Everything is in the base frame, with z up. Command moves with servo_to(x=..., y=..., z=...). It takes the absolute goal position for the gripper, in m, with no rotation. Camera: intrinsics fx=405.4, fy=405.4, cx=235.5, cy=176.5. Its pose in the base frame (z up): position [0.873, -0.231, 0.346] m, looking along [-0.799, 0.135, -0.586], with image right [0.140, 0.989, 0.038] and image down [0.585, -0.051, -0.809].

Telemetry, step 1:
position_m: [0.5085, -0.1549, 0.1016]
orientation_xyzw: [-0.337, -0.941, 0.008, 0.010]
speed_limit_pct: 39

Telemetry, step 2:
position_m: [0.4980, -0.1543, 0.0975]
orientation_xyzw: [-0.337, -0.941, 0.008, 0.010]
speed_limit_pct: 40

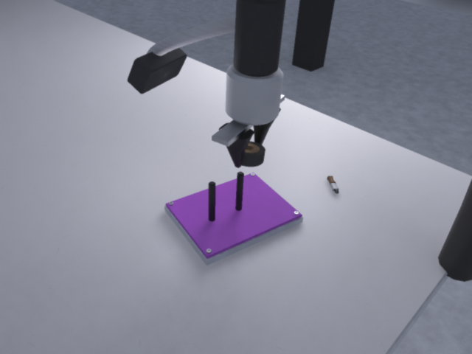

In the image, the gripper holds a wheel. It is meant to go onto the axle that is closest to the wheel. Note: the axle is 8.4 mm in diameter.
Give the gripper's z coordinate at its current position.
0.0975
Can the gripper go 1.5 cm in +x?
servo_to(x=0.5130, y=-0.1543, z=0.0975)
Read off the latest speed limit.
40%
